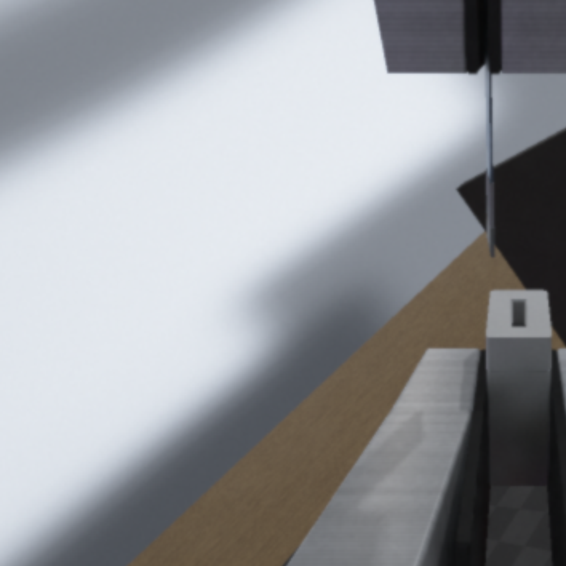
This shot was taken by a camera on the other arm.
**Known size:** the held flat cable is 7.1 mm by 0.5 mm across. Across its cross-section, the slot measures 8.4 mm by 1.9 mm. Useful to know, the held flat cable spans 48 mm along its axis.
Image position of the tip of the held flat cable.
[490, 247]
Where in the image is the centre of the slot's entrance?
[518, 312]
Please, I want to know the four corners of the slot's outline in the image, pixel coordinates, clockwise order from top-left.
[512, 299], [525, 299], [525, 325], [511, 325]
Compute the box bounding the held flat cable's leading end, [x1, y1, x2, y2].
[487, 237, 494, 257]
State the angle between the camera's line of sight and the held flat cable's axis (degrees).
68
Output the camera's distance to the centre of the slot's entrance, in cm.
8.7 cm
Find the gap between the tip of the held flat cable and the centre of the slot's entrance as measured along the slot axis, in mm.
9.8
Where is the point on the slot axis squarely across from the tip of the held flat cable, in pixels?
[518, 246]
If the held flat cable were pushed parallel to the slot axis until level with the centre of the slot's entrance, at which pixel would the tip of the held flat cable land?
[491, 312]
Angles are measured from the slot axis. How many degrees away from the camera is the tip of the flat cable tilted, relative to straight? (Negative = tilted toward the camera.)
3°
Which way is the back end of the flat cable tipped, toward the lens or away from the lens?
Toward the lens
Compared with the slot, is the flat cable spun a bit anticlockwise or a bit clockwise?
anticlockwise
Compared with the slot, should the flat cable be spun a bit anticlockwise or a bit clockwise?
clockwise
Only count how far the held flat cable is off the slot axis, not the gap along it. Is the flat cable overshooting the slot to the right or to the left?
left
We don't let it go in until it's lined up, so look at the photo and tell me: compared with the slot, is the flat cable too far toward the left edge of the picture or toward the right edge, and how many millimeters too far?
Toward the left edge, 3.8 mm
